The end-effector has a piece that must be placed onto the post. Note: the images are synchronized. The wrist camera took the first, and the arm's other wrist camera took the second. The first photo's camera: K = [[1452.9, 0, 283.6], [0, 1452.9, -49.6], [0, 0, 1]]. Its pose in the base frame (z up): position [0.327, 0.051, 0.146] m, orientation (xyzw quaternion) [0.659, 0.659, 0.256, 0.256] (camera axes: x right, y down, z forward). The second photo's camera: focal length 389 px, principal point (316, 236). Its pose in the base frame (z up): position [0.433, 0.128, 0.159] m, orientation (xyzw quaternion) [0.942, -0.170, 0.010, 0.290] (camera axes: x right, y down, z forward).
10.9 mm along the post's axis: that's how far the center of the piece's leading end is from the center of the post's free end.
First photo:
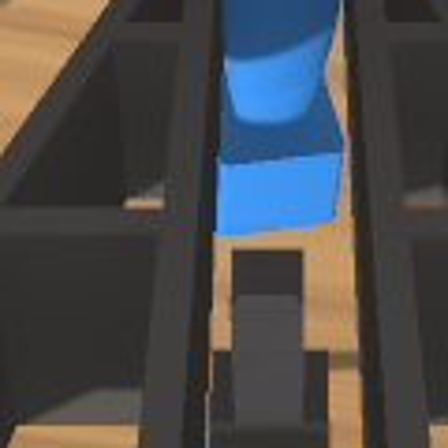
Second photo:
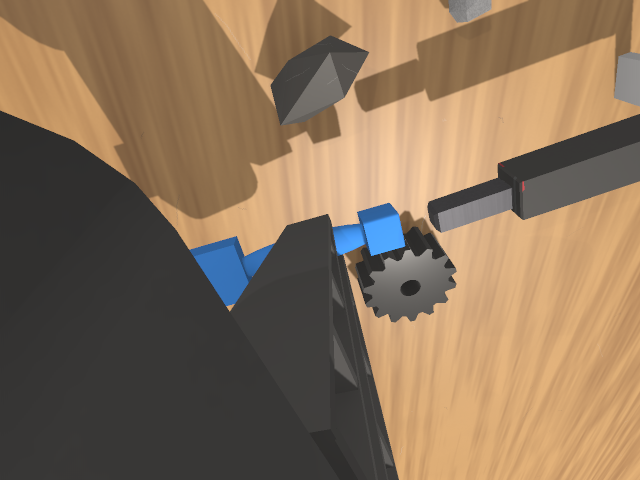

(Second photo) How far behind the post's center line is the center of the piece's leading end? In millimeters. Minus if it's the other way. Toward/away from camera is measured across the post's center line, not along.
3
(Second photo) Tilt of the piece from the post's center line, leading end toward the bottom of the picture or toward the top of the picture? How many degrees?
3° down
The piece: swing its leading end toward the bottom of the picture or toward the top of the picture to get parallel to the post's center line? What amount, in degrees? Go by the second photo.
3° up
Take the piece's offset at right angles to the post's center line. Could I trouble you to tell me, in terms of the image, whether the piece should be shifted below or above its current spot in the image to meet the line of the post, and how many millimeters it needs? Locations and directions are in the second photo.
Below, 2 mm
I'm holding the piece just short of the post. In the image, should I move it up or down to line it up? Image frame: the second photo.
down
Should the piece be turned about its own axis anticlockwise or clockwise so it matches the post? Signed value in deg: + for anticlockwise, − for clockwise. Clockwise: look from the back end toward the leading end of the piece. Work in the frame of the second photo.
-12
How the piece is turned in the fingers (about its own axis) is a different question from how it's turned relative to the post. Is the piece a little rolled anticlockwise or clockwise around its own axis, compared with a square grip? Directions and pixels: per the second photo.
anticlockwise
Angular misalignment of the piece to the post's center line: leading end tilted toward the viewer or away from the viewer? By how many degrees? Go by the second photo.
2° away
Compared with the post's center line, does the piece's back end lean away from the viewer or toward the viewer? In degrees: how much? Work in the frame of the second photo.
2° toward
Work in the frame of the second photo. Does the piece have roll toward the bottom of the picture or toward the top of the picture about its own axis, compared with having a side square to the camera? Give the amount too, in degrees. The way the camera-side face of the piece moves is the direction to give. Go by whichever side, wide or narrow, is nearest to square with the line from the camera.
23° down
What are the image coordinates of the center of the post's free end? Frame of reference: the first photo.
(267, 272)
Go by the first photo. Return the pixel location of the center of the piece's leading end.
(265, 184)
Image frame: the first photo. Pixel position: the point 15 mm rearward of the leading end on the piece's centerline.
(274, 90)
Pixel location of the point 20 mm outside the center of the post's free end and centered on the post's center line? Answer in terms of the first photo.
(266, 155)
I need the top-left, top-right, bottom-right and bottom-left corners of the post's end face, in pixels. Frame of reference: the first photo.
(241, 250), (293, 250), (294, 294), (240, 294)
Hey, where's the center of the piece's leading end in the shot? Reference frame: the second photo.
(397, 223)
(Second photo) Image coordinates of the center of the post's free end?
(431, 218)
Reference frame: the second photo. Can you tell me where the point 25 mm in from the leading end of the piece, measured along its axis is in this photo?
(327, 243)
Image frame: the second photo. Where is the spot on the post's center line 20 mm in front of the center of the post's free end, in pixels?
(374, 237)
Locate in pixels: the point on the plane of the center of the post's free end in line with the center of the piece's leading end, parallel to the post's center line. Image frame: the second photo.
(427, 213)
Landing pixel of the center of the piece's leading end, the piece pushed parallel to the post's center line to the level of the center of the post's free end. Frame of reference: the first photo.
(266, 245)
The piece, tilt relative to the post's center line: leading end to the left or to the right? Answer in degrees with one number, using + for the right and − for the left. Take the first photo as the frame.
-4
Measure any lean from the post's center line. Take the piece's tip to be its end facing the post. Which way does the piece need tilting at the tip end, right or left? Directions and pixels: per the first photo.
Right
